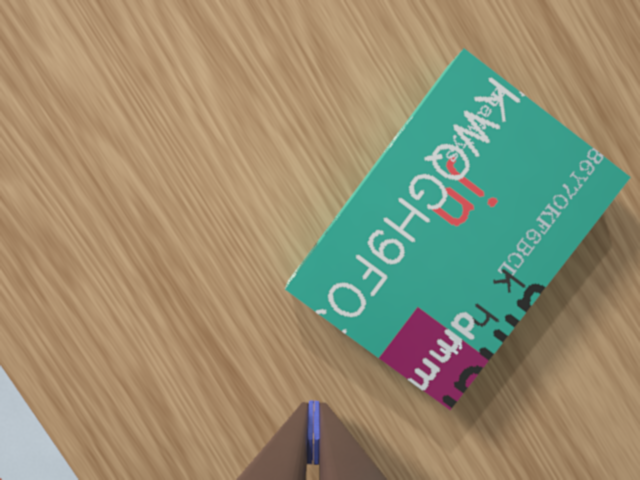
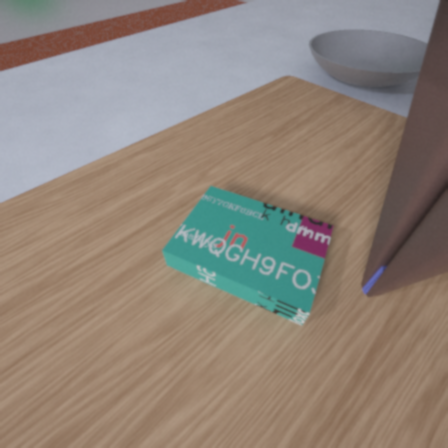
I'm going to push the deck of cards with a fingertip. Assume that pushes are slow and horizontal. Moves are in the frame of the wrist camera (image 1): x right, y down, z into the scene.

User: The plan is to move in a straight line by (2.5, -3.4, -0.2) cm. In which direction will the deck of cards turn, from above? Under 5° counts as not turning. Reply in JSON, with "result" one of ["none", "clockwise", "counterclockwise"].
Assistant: {"result": "none"}

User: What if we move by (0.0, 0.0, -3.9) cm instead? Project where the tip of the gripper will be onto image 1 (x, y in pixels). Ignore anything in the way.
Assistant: (311, 474)
